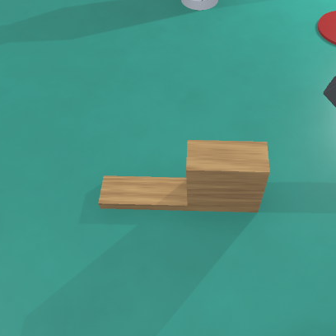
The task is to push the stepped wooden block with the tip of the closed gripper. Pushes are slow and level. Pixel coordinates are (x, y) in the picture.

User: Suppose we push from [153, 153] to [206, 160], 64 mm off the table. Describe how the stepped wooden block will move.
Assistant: It slides along with almost no turn.
